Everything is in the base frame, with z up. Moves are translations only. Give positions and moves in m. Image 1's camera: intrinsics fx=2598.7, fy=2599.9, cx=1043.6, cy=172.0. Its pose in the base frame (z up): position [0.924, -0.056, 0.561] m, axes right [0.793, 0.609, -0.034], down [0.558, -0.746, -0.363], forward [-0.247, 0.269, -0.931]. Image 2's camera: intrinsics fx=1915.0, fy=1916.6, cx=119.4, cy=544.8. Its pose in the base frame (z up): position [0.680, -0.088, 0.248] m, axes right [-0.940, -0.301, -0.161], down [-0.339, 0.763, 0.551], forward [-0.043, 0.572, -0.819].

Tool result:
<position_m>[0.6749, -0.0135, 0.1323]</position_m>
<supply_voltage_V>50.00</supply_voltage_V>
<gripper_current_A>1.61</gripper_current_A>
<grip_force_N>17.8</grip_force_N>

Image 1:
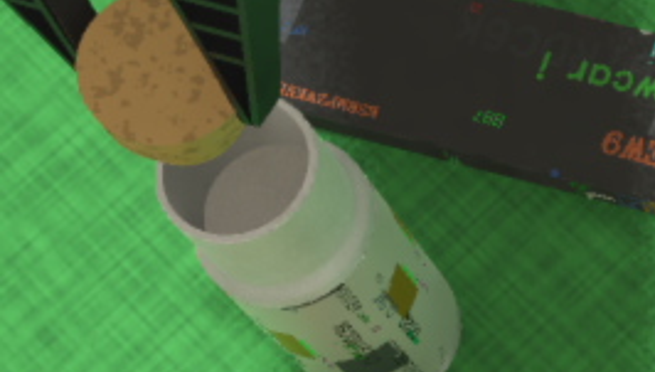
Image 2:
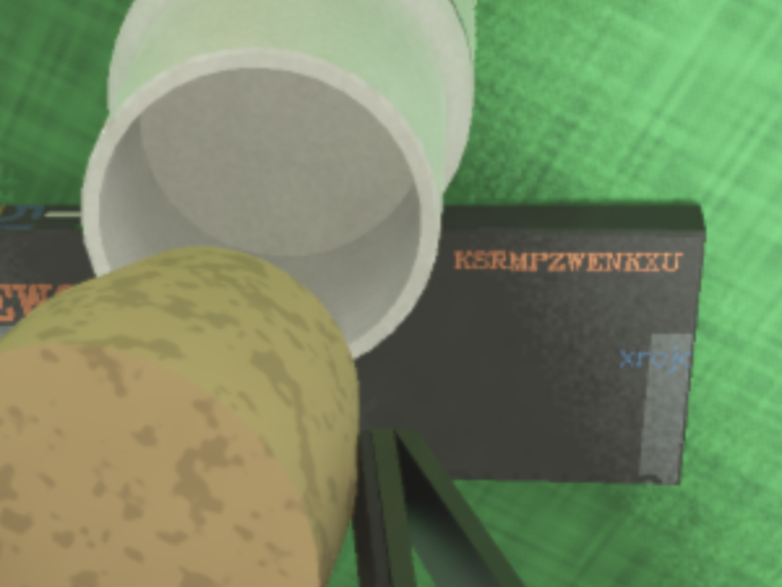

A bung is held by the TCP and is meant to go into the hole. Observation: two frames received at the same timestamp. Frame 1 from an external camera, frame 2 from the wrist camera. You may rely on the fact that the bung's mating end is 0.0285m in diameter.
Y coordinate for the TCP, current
-0.0135
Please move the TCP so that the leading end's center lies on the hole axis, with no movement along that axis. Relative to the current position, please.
[0.0000, 0.0000, 0.0000]
